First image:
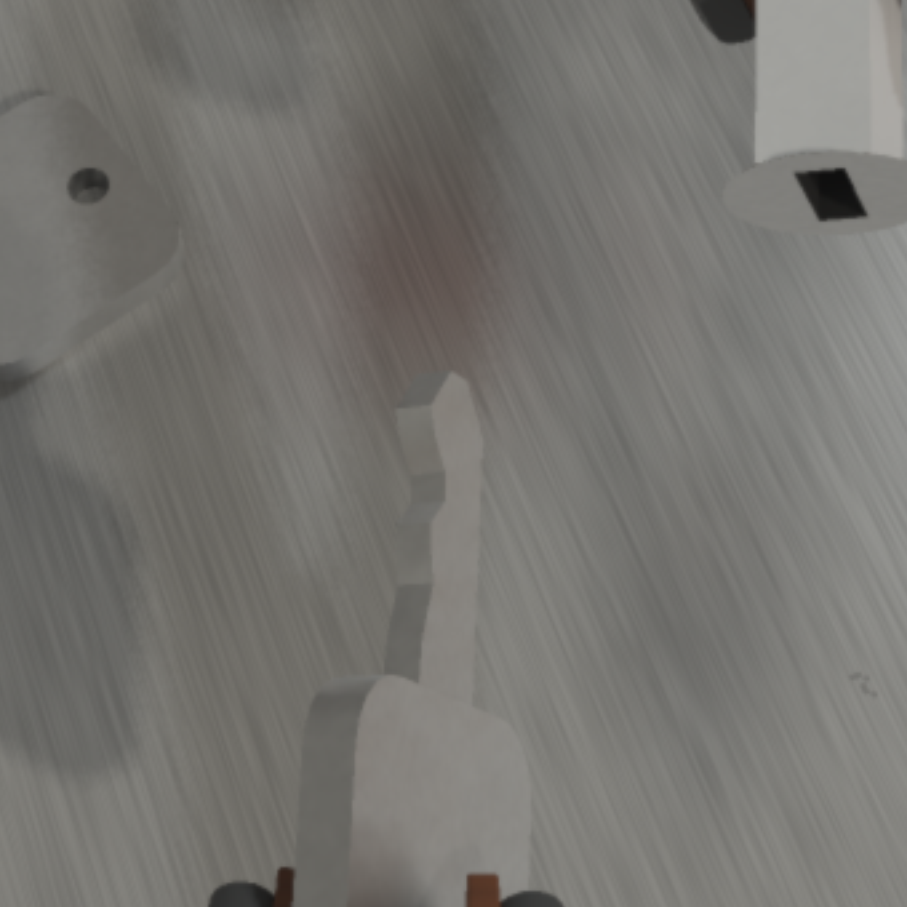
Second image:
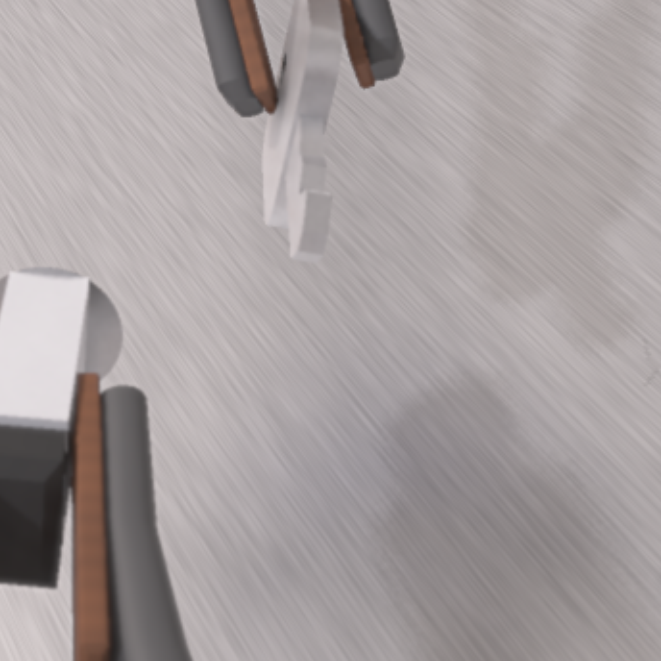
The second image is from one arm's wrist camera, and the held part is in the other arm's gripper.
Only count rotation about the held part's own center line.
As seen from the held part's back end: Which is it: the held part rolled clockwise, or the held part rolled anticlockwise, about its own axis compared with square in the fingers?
anticlockwise
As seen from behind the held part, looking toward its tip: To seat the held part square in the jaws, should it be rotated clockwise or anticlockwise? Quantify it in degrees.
clockwise, 28 deg
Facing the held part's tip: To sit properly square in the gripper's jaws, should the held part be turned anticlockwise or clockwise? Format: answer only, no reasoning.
anticlockwise
